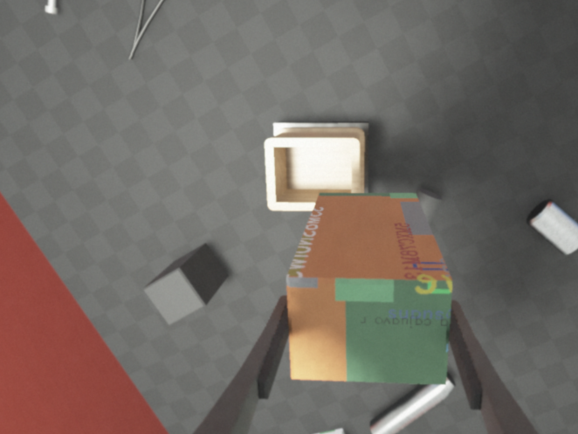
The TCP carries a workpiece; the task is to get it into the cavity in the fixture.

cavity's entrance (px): (312, 175)
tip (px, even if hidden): (367, 225)
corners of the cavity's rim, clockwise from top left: (273, 146), (351, 146), (351, 203), (275, 202)
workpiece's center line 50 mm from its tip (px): (367, 295)
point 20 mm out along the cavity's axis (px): (305, 185)
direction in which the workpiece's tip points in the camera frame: [0.07, -0.25, 0.97]
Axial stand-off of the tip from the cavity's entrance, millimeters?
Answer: Hard to tell from nearly end-on: about 26 to 46 mm. A side view would settle it.
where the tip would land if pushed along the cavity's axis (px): (367, 199)
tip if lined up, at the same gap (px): (299, 195)
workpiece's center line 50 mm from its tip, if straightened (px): (366, 289)
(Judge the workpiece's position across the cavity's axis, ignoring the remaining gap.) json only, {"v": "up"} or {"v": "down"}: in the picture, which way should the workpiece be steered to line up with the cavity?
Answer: {"v": "up"}
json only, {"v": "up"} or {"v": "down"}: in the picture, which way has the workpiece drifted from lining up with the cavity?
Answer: {"v": "down"}
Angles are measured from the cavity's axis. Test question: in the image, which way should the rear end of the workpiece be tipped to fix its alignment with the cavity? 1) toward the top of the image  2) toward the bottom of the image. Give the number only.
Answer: 1
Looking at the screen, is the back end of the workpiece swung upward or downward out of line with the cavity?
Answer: downward
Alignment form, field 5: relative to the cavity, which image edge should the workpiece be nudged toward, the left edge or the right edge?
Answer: Left edge
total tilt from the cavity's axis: 2.2°
